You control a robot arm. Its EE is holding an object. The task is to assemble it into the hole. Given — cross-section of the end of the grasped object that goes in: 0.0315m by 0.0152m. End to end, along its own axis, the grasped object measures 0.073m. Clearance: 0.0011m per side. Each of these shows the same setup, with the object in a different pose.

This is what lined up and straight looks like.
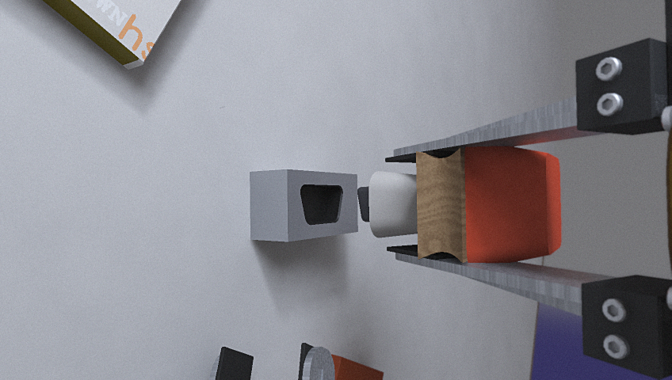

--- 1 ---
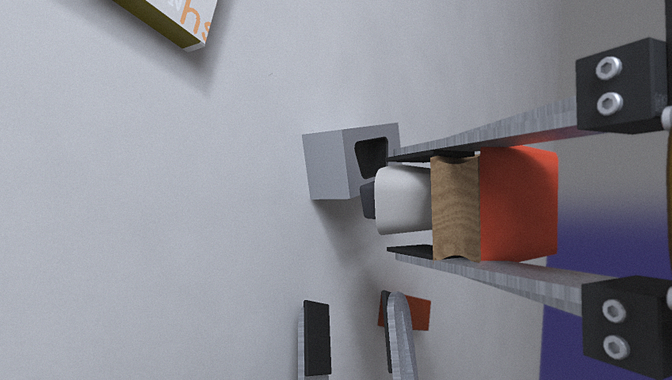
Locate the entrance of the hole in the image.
[373, 157]

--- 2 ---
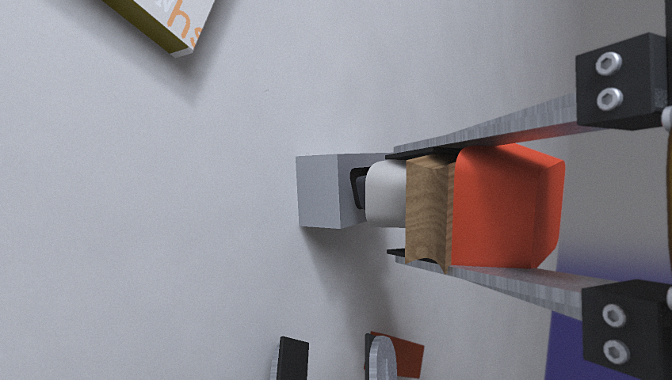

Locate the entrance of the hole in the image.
[370, 186]

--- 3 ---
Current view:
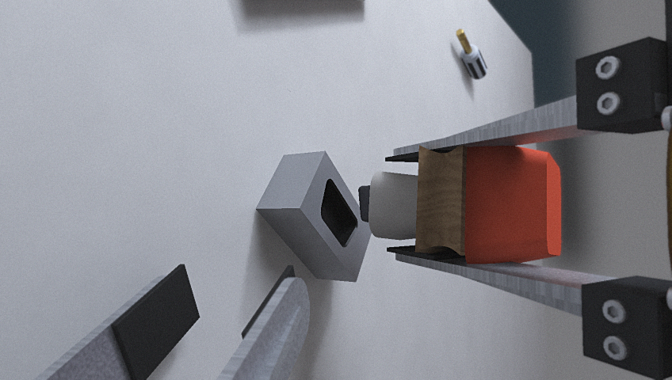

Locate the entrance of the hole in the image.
[339, 216]

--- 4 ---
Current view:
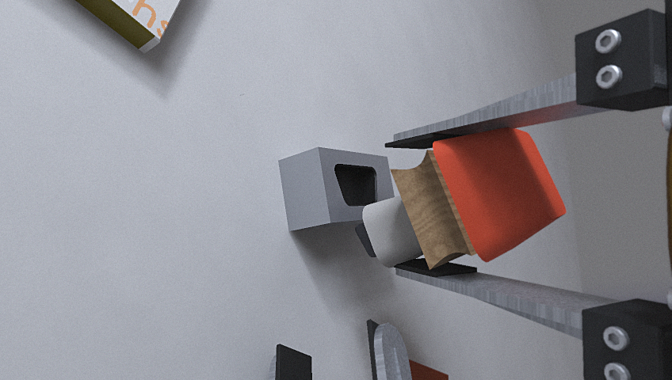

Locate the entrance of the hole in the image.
[359, 185]

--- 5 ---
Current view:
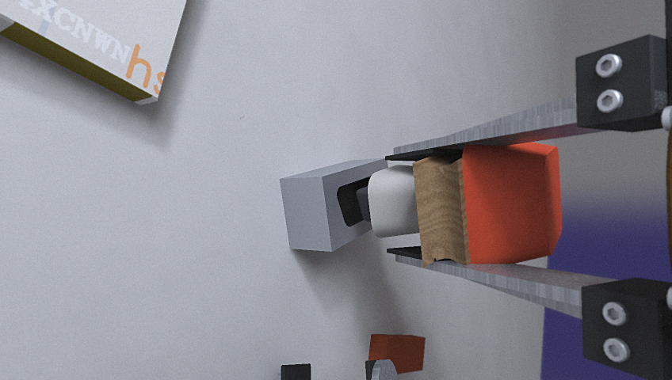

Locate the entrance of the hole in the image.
[359, 200]

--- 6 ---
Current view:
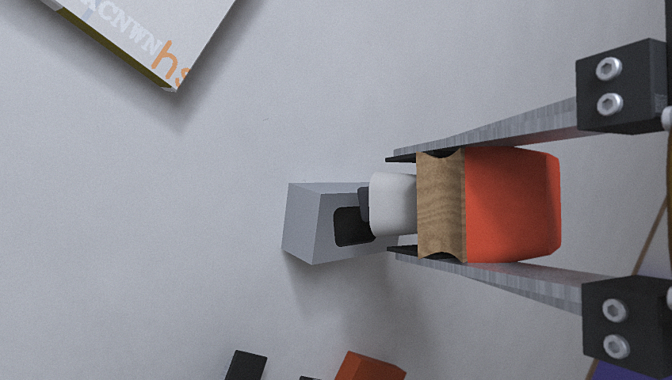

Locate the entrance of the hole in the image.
[359, 225]

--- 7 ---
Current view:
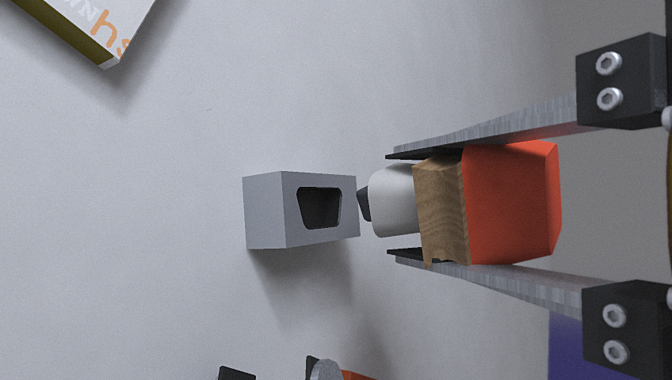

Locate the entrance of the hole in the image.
[321, 207]
